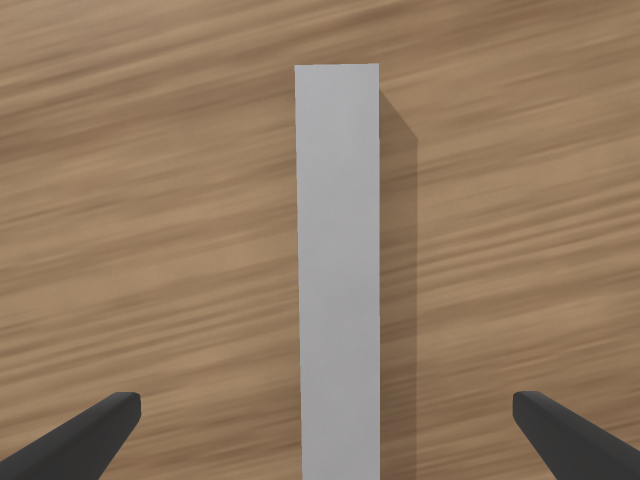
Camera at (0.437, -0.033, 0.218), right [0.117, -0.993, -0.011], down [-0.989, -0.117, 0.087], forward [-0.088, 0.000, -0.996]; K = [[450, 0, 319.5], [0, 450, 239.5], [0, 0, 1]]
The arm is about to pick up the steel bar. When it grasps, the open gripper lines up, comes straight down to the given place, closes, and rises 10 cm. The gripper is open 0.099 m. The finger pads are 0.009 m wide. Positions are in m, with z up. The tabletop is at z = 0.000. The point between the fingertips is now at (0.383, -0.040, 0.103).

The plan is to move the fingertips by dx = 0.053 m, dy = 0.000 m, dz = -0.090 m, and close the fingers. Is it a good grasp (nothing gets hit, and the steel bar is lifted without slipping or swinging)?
No.

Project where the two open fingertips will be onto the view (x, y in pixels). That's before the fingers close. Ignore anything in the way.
(229, 204) and (447, 202)

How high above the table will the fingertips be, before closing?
0.012 m
